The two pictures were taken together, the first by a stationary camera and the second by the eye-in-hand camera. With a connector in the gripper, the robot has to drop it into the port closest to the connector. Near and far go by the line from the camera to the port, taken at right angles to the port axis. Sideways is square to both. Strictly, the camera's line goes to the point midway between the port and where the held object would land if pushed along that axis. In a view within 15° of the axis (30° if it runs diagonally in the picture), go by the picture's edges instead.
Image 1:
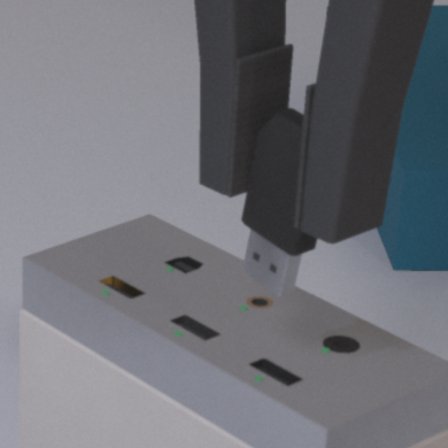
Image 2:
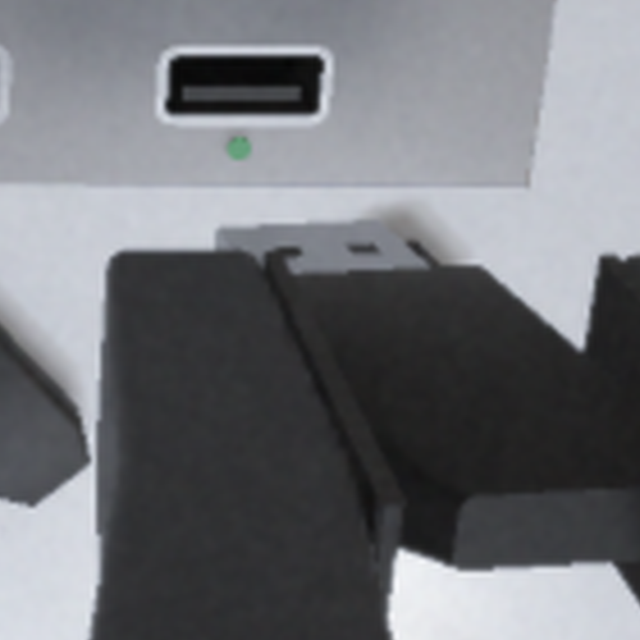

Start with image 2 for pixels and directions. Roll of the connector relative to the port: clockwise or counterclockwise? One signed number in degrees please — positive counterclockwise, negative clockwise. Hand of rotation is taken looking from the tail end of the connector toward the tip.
0
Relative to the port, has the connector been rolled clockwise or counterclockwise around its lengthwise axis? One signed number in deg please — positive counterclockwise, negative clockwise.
0
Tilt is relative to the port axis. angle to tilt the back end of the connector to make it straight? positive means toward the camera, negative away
+5°
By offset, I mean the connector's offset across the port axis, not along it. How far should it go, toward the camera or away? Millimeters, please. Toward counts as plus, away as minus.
+4 mm
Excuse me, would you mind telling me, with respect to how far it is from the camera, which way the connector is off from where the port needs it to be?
Too far from the camera
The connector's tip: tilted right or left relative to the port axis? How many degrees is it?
left, 7 deg
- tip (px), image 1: (267, 281)
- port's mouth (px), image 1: (275, 372)
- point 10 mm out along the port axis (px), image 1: (278, 333)
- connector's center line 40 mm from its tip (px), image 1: (302, 122)
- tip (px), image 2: (294, 251)
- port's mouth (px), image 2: (243, 85)
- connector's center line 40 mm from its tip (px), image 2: (553, 526)
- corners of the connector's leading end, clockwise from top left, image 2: (215, 225), (379, 218), (372, 276), (210, 284)
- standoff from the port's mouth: 25 mm
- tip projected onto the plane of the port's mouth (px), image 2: (239, 144)
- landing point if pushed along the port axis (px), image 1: (259, 378)
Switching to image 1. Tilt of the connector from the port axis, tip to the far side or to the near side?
far side
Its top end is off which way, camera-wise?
Toward the camera.
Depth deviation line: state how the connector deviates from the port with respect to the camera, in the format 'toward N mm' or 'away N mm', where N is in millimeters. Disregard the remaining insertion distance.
toward 4 mm
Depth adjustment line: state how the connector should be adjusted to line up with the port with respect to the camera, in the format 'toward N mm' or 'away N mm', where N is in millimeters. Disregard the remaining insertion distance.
away 4 mm
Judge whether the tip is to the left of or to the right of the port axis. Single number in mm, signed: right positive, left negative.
-3
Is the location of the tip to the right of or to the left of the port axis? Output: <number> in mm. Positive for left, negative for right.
3
